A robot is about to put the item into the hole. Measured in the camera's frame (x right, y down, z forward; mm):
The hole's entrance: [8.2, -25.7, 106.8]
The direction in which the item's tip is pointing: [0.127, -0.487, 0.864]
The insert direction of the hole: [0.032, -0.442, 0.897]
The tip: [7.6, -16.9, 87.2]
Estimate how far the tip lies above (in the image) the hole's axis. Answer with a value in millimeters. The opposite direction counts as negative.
0.7

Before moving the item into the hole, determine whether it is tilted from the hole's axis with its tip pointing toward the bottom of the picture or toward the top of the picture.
up

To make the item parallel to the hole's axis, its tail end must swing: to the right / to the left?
right
